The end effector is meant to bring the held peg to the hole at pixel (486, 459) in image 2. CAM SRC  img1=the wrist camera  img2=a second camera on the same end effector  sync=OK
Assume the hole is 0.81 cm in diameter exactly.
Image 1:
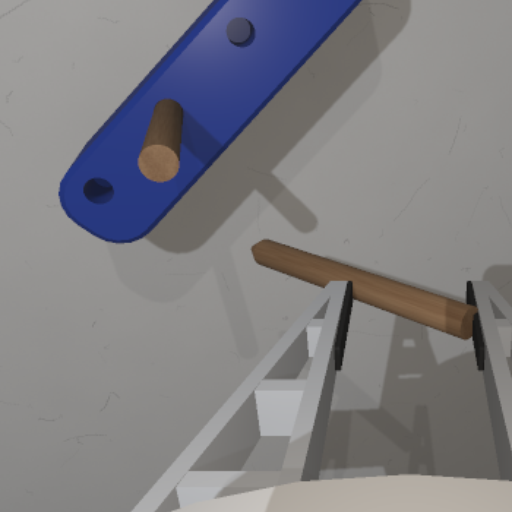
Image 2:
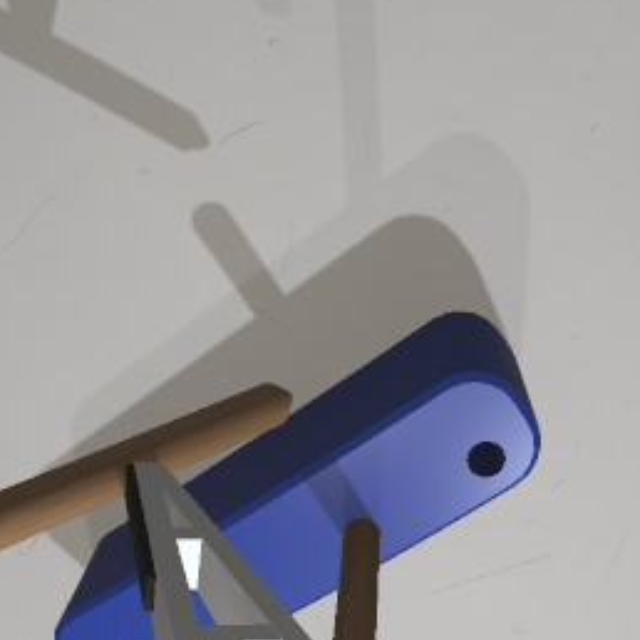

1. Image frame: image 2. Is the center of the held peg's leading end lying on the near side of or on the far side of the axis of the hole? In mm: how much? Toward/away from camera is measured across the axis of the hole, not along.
23.0 mm to the near side

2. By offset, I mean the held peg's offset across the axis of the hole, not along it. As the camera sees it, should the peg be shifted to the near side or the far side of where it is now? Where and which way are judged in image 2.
the far side

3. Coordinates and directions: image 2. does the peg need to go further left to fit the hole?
no

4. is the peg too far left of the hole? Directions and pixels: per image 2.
yes

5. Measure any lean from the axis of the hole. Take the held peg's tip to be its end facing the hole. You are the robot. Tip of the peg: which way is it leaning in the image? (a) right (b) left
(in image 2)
a

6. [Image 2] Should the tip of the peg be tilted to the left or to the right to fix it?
The tip should be tilted to the left.

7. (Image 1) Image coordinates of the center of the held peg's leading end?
(254, 248)

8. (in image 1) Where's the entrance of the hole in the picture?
(98, 191)

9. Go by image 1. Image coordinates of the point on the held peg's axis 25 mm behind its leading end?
(312, 268)

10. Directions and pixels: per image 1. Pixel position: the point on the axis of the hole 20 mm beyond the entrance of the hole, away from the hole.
(88, 212)

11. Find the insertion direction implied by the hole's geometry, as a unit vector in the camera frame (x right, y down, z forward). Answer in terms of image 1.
[-0.31, -0.40, 0.86]

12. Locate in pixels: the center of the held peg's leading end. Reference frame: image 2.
(288, 396)

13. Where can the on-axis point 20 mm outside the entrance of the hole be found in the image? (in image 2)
(495, 507)

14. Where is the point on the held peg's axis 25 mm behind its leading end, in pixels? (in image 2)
(193, 438)

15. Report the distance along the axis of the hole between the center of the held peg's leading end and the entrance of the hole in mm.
19.7 mm

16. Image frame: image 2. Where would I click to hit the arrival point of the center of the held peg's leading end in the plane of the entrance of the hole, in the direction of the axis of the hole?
(296, 358)

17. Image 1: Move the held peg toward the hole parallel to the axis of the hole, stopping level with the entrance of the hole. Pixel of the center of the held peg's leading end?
(248, 225)

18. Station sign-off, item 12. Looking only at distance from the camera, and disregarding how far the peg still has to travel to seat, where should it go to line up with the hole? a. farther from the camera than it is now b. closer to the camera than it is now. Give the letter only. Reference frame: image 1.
b

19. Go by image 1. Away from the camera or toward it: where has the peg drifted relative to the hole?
Away from it
